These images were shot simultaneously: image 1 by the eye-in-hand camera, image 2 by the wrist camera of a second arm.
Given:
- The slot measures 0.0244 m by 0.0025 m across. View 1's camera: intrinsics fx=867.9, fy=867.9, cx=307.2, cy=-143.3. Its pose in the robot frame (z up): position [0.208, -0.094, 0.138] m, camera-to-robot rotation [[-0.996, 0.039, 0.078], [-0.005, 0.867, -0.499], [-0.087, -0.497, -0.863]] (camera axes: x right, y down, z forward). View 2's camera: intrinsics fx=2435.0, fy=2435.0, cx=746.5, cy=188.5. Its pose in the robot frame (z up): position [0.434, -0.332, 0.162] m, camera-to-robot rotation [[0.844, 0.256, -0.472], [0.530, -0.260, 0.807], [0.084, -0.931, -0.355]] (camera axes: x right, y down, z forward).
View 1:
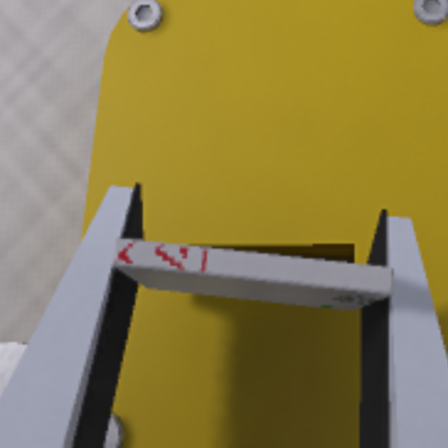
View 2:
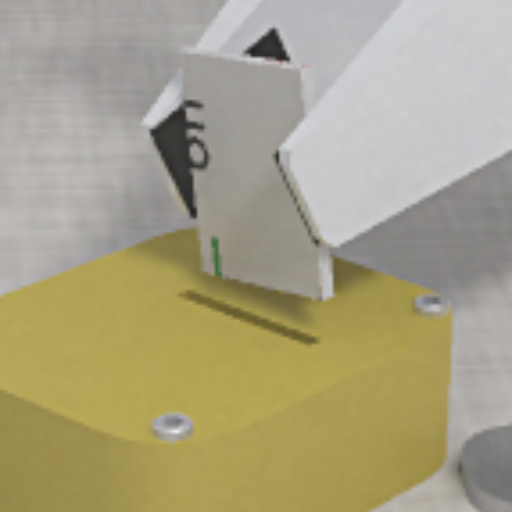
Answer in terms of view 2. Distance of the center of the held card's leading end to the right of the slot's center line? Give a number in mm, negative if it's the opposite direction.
2.6

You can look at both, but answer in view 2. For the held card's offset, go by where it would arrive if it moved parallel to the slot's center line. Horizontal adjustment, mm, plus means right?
-2.6 mm

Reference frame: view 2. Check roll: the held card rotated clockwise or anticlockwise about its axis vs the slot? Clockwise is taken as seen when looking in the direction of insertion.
clockwise

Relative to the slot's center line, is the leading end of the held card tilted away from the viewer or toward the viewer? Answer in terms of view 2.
toward

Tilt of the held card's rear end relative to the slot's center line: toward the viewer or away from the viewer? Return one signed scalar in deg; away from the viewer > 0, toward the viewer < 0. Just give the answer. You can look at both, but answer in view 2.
6

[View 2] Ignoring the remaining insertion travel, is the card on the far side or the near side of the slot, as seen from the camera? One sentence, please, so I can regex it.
It is on the far side.

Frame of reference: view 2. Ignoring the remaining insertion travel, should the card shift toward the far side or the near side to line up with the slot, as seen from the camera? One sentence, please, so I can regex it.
It should shift toward the near side.

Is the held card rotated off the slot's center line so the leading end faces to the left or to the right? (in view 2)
right

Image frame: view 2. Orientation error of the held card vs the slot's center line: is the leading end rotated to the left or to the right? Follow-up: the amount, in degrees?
right, 6°
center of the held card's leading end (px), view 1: [251, 289]
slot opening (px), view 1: [255, 255]
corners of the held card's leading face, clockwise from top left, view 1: [150, 269], [353, 290], [352, 310], [147, 288]
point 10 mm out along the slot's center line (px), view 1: [242, 246]
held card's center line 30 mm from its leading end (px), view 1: [253, 267]
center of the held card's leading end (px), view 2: [267, 285]
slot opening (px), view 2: [247, 317]
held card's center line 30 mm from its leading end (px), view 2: [245, 72]
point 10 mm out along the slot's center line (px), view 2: [248, 249]
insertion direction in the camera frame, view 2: [-0.08, 0.93, 0.35]
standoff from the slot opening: 3.5 mm
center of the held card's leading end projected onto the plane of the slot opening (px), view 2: [267, 308]
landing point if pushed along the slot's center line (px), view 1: [255, 291]
